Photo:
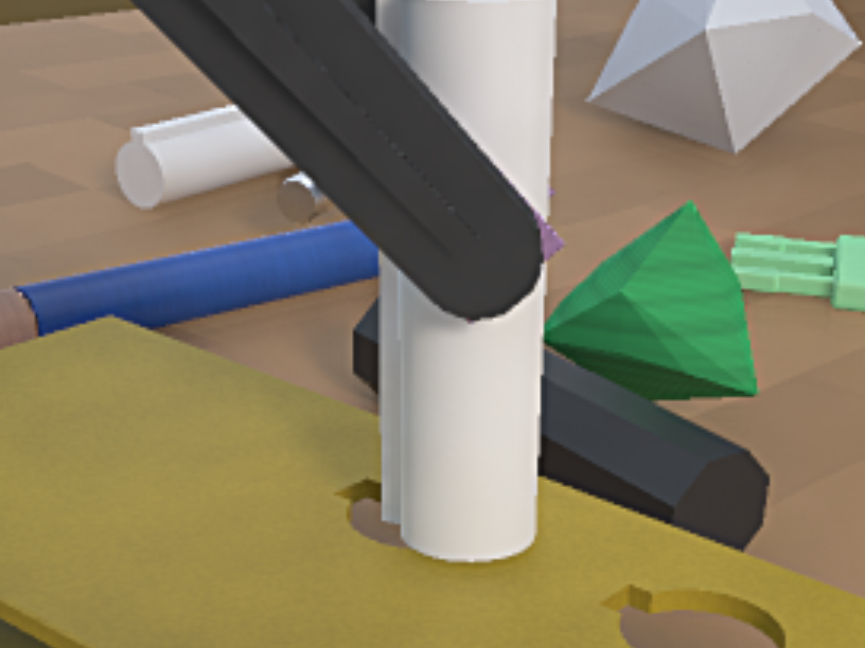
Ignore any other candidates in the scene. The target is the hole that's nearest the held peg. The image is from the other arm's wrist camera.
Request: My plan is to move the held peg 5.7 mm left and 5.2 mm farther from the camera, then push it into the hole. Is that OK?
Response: No. Tilt the held peg's tail end 2 deg closer to the camera, pivoting on its bottom. Twist it 12 deg clockwise, as seen from its tail end. Then make that move, and guide it straight in.
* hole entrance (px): (421, 514)
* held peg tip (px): (467, 531)
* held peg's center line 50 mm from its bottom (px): (475, 95)
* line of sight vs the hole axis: 63 deg
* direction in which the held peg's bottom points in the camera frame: [-0.02, 0.88, 0.47]
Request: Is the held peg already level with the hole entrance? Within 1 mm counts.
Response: yes
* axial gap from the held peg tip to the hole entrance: 0.6 mm
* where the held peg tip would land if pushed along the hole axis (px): (467, 536)
